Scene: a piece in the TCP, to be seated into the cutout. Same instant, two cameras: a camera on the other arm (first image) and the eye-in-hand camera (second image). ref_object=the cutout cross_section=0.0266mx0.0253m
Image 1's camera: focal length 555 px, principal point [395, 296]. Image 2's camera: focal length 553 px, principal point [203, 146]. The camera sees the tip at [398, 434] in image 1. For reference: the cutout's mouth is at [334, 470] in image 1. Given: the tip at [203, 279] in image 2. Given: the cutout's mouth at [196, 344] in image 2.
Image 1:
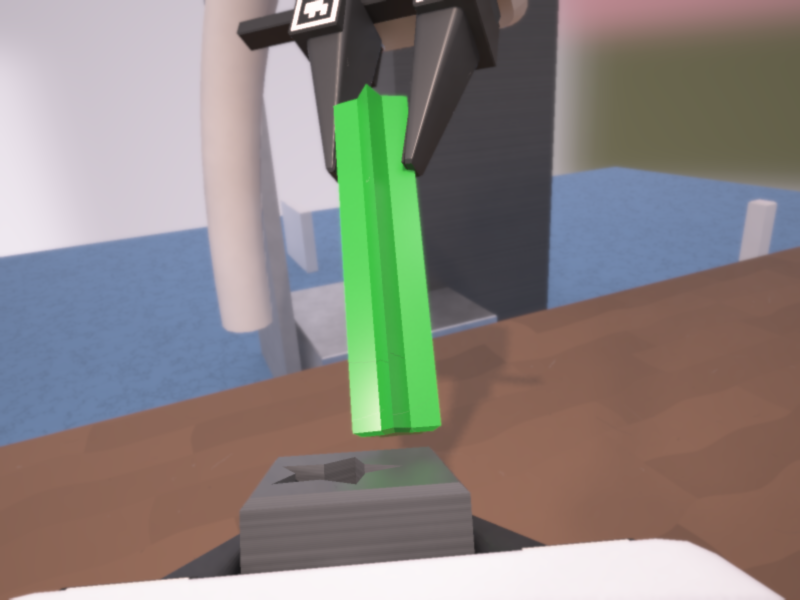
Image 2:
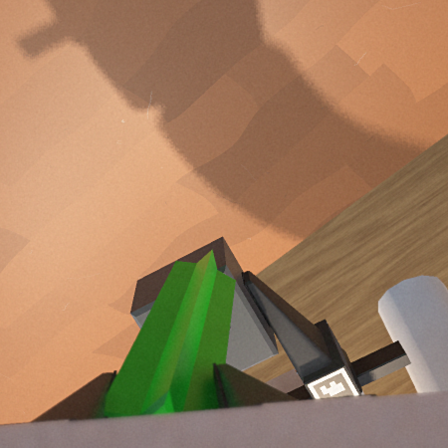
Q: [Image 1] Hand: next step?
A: Swing the piece's back end 11.5° towards the camera, pivoting on its tip. Twist it 27.1° counterclockwise, as seen from its back end. Move the piece 14.6 mm left and 23.0 mm towards the camera. Then slide it straight in.
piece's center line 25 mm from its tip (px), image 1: [390, 335]
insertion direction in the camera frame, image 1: [0.05, 0.99, -0.10]
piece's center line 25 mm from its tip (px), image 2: [194, 305]
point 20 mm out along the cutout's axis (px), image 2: [196, 380]
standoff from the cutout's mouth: 2.9 mm
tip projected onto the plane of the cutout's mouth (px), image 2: [203, 275]
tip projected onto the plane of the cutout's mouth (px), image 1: [399, 446]
